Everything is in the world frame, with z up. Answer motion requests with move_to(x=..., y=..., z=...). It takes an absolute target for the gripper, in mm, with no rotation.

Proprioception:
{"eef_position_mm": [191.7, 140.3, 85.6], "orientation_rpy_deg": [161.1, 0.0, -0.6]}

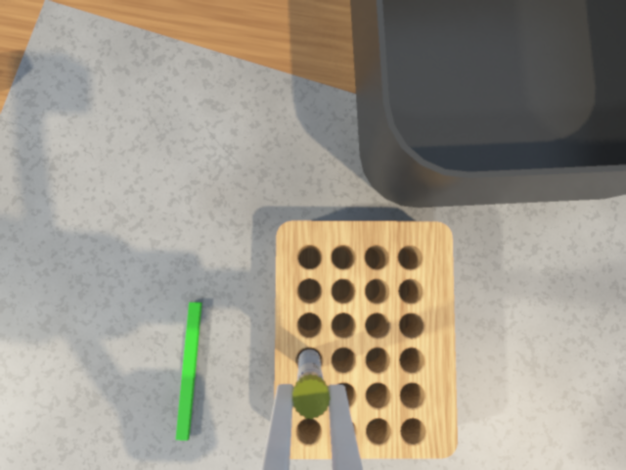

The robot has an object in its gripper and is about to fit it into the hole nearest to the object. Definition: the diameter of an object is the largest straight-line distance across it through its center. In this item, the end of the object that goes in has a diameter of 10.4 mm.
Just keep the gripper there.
move_to(x=191.7, y=140.3, z=85.6)
